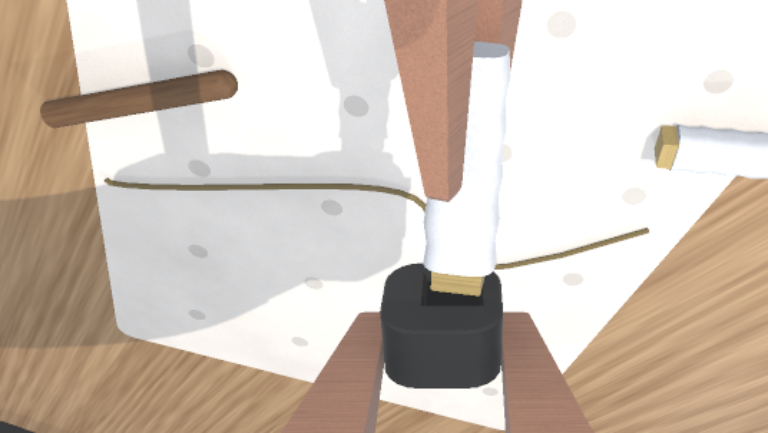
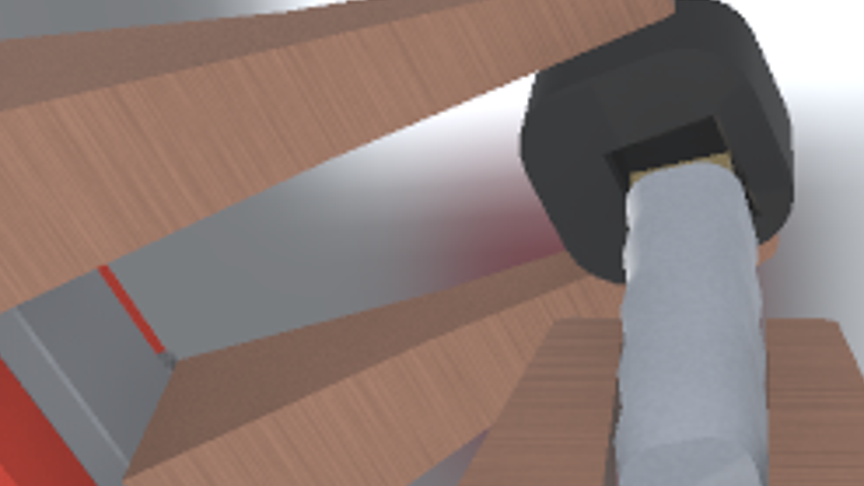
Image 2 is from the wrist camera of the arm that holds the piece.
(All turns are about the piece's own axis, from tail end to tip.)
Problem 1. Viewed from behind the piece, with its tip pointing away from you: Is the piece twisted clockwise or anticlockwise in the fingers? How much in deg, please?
anticlockwise, 13°
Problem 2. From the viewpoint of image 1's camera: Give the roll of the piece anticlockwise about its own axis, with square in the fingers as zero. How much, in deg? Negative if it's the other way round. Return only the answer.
13
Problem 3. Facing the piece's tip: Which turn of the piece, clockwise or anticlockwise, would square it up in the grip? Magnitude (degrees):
anticlockwise, 13°
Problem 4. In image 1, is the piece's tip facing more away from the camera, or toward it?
away
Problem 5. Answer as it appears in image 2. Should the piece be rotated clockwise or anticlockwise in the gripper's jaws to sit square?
clockwise
